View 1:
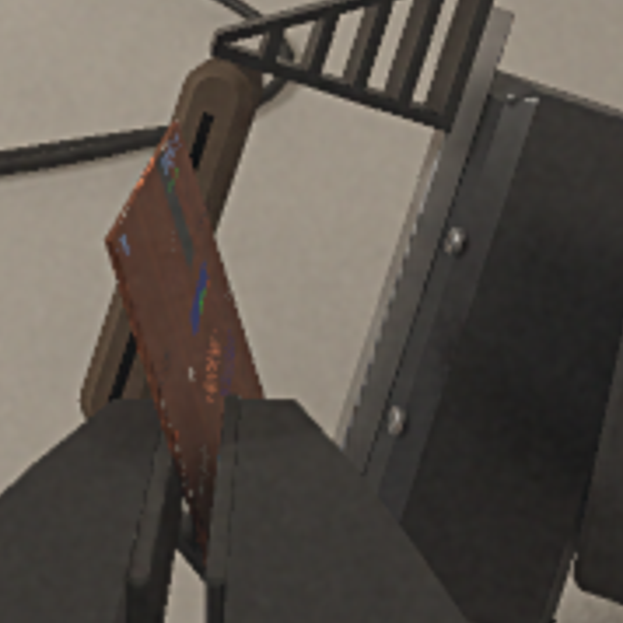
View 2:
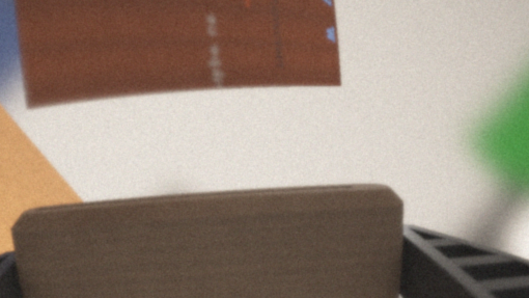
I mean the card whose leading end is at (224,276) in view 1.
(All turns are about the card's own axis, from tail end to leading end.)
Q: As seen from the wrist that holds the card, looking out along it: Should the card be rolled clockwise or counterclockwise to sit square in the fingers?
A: clockwise
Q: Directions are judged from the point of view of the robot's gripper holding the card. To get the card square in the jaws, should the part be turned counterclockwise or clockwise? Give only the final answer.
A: clockwise
